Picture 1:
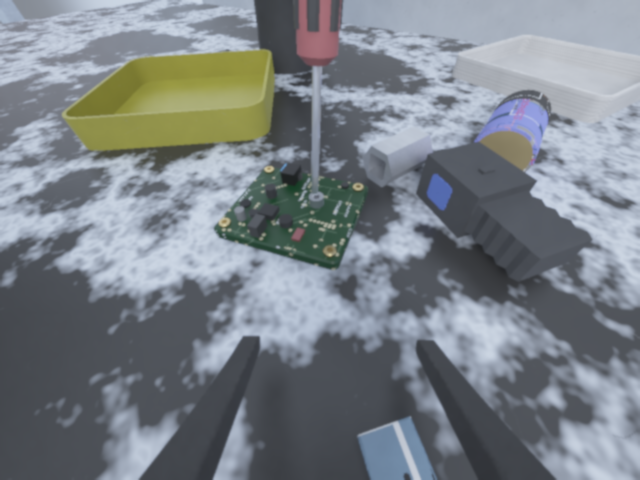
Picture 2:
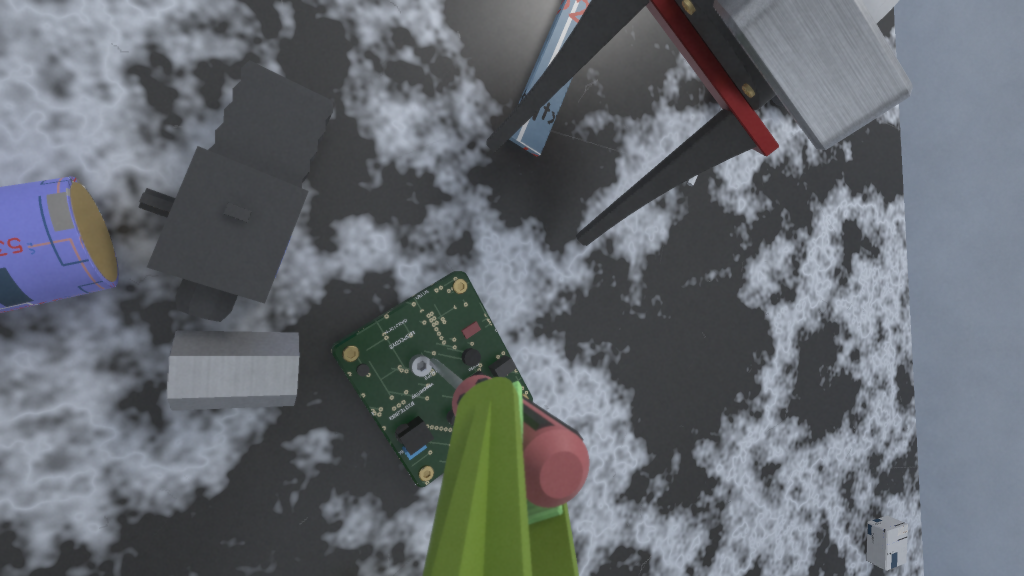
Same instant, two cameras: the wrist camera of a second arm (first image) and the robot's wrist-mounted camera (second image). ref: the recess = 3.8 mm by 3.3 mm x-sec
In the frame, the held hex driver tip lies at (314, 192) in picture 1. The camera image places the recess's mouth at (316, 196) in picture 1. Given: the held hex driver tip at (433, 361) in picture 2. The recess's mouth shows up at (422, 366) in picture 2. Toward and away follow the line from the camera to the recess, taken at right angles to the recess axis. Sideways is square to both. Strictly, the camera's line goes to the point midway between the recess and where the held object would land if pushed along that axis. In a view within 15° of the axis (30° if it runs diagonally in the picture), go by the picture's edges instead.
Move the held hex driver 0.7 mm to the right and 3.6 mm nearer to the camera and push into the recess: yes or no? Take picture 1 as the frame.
No. That move goes the wrong way. Tilt the held hex driver's tail end 4 degrees to the left and 3 degrees nearer to the camera, pivoting on its tip. Move the held hex driver 0.7 mm to the right and 3.6 mm further from the camera. Then guide it straight in.
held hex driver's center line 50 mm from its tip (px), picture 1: (316, 83)
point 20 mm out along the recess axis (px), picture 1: (314, 163)
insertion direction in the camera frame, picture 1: [0.03, 0.66, 0.75]
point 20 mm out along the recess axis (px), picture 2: (437, 376)
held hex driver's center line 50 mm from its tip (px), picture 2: (468, 393)
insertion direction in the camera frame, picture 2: [-0.43, -0.04, 0.90]
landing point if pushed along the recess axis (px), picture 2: (429, 359)
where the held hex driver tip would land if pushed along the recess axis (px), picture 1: (315, 200)
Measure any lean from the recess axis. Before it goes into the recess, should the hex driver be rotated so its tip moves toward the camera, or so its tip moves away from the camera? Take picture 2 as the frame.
It should be rotated so its tip moves toward the camera.
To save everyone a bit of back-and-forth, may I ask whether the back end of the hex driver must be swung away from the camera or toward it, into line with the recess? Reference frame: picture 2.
Away
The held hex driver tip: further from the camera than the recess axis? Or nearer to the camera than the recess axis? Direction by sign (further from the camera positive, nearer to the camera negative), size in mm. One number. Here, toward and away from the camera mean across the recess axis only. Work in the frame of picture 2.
0.9
